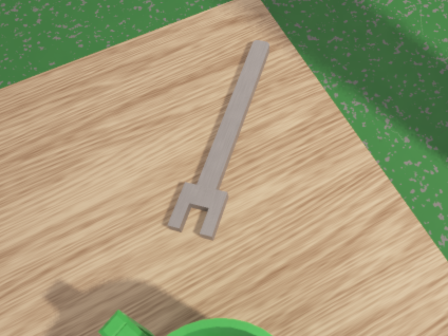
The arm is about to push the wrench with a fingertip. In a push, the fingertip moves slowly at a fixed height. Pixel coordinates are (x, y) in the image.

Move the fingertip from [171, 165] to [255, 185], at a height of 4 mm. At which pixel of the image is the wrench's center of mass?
[227, 136]

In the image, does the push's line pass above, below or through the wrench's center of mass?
Below it

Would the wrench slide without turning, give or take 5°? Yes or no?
No
